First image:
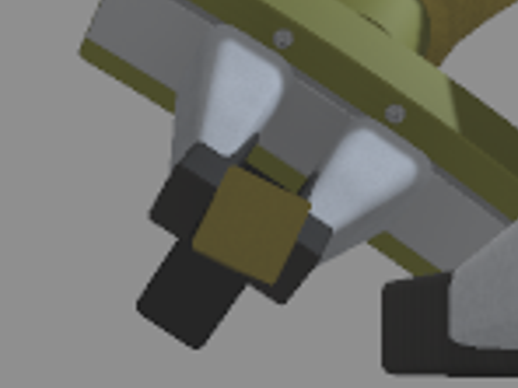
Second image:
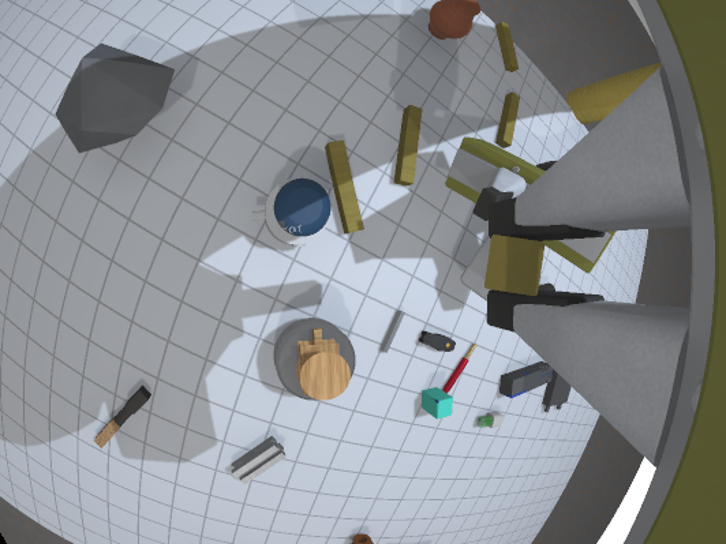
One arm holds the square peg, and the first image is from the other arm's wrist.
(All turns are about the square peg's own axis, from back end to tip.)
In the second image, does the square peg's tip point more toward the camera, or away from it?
Away
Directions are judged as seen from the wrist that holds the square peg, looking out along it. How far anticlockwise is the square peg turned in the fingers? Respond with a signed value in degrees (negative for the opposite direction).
-8
